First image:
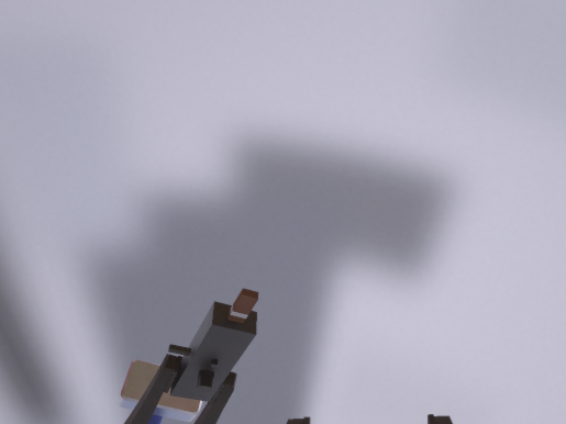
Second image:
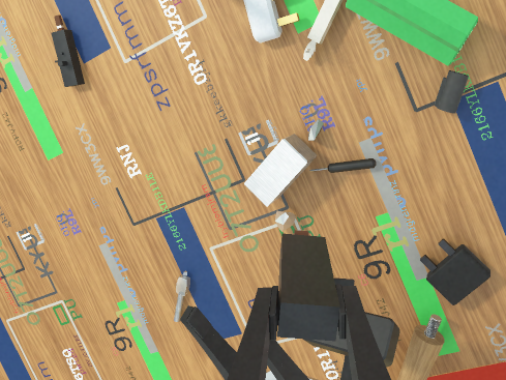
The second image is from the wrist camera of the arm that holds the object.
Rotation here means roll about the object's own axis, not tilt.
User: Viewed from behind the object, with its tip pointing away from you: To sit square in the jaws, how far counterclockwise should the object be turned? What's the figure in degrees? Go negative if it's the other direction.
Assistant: 7
